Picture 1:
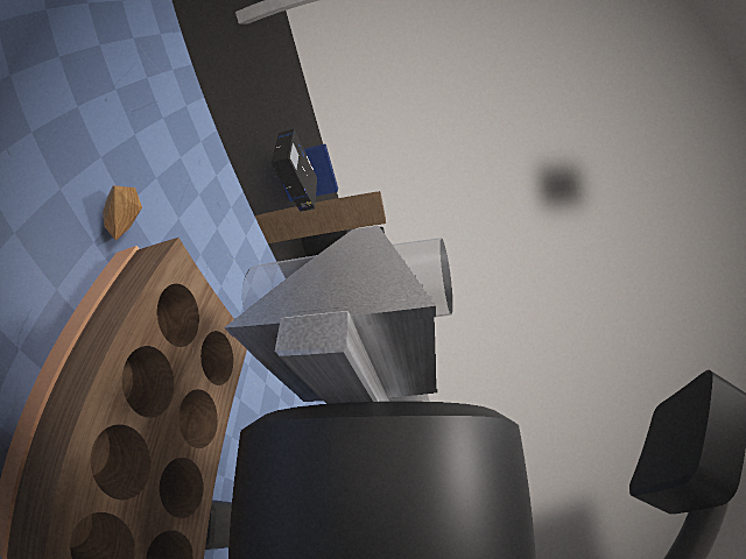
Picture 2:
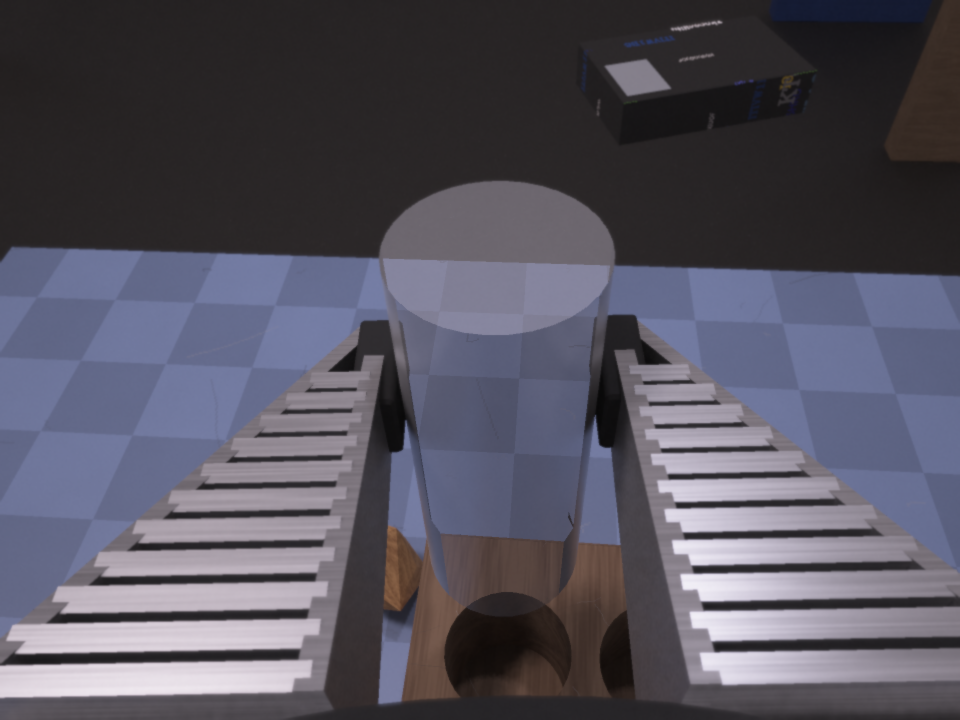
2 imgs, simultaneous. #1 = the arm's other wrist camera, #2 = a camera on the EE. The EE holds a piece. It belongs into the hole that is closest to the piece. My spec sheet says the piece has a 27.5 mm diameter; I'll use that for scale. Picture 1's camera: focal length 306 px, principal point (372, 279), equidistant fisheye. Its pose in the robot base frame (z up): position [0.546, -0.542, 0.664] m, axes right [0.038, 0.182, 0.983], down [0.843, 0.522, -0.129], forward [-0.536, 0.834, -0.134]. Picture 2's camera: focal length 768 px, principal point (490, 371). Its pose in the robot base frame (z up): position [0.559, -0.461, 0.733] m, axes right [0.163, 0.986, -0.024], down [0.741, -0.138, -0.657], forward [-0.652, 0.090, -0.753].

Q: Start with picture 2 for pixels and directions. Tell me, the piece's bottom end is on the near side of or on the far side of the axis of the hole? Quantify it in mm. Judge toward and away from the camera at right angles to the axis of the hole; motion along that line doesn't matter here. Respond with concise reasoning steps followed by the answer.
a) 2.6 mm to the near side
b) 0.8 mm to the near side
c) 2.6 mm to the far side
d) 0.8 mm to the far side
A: Picture 2: tip at (503, 548), hole at (507, 651)
Picture 1: tip at (258, 300), hole at (179, 315)
Let g be the gap along the axis, d the offset away from picture 2's camera, and s the offset to the right in picture 2
s ≈ -0.5 mm
In picture 2 it looks 18.2 mm out along the axis: 0.36 g + 0.93 d = 18.2
In picture 1 it looks 32.0 mm out along the axis: 0.71 g + 0.44 d + 0.54 s = 32.0
Solving: g = 43.8 mm, d = 2.6 mm
Answer: c
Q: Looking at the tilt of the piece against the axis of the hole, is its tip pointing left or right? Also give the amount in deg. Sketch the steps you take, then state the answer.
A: Tip at (503, 548)
50 mm back along its center line: (499, 373)
If it were straight, that would be at (499, 373)
The difference has a component of 0.0 px left
At about 7.24 px/mm, that's 0.0 / 7.24 = 0.0 mm
Its rear end leans asin(0.0 / 50) = 0° that way
Answer: 0°
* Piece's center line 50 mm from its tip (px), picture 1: (384, 284)
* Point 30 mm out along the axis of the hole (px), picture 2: (506, 594)
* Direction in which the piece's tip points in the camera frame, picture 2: [0.02, 0.66, 0.75]
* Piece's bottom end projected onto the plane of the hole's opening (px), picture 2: (505, 640)
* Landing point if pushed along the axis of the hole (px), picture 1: (180, 309)
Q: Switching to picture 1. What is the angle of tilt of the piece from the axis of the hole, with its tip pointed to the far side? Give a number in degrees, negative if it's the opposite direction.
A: 0
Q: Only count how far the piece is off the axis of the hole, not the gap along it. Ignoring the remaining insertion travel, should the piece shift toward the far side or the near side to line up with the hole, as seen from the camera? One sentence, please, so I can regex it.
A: It should shift toward the near side.
